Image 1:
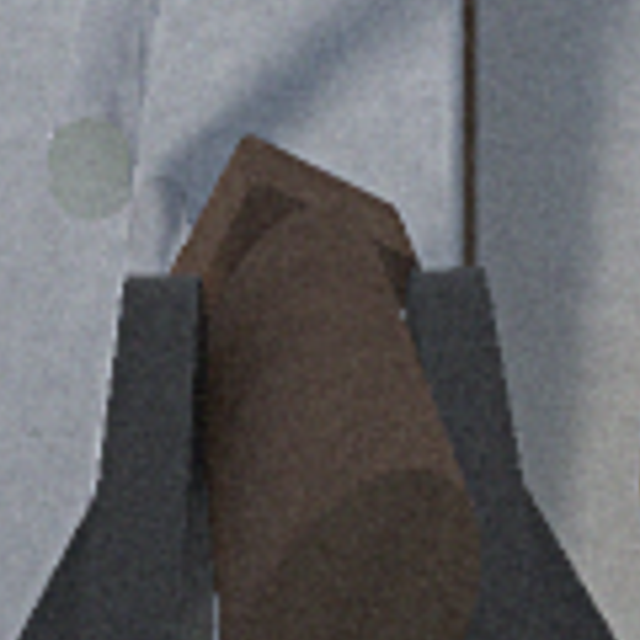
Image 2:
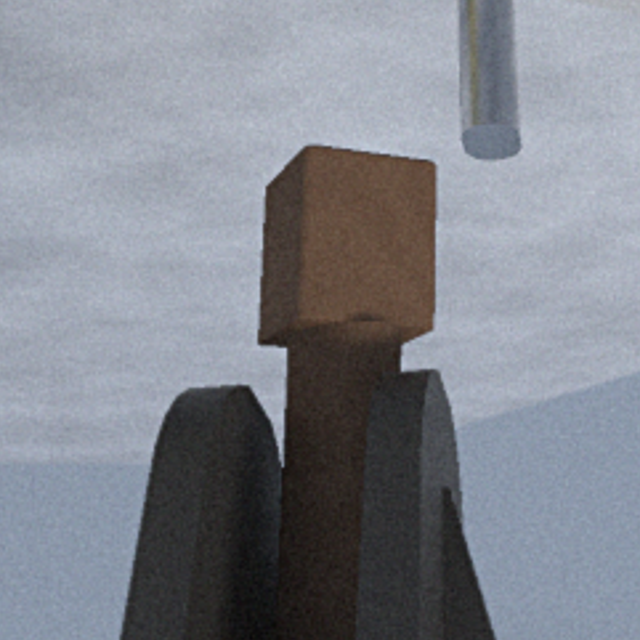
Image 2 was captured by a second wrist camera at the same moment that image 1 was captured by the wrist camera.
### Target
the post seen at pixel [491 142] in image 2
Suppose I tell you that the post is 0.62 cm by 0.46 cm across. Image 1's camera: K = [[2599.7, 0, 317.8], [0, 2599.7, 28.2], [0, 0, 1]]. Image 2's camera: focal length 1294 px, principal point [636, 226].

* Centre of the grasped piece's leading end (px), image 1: [275, 259]
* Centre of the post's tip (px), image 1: [90, 169]
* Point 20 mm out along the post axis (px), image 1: [61, 319]
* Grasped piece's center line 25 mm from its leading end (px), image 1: [303, 394]
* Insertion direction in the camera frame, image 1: [-0.01, -0.32, 0.95]
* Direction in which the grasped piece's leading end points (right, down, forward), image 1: [-0.07, -0.16, 0.98]
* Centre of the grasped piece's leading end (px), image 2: [349, 173]
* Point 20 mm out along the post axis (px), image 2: [501, 384]
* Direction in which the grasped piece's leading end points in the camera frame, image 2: [-0.03, -0.97, 0.26]
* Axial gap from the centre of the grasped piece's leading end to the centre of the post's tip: 4 mm
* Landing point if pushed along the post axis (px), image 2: [349, 127]
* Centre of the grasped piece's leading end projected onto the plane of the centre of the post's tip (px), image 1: [275, 232]
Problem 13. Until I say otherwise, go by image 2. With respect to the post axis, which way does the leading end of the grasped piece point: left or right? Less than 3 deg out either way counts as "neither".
neither
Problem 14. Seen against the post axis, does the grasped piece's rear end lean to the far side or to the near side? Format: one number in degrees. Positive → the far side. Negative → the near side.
9
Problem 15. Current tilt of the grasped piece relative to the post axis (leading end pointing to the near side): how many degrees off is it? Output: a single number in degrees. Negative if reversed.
9
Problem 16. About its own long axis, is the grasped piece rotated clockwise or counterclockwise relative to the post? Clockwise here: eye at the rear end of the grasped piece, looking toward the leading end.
Clockwise
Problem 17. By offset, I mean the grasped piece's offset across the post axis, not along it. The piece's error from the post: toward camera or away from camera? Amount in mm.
Toward camera, 2 mm.
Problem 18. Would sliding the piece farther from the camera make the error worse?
No
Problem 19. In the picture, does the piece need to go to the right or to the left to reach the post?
It needs to go to the right.
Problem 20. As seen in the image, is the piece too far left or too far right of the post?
Too far left
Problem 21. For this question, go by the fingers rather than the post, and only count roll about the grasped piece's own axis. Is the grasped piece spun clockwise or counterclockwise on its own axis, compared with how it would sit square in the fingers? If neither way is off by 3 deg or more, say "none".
Clockwise
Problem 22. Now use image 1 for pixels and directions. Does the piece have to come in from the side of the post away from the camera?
Yes
